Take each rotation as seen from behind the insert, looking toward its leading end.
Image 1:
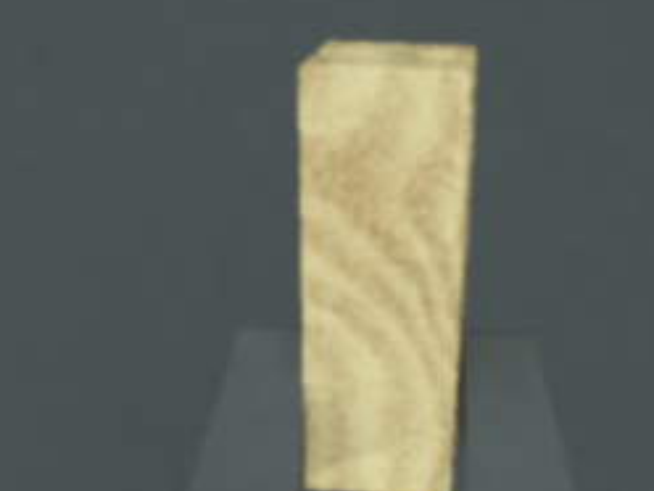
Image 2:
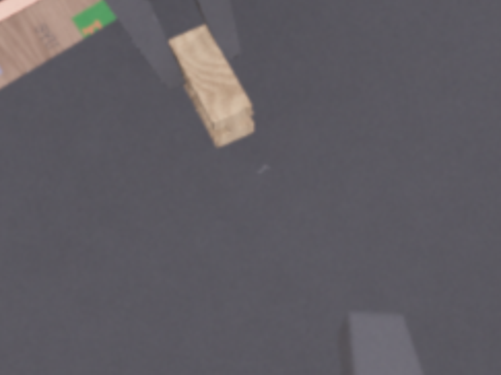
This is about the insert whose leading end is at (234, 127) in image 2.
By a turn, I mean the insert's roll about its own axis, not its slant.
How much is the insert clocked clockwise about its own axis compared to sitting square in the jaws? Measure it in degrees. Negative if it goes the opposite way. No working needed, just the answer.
-6
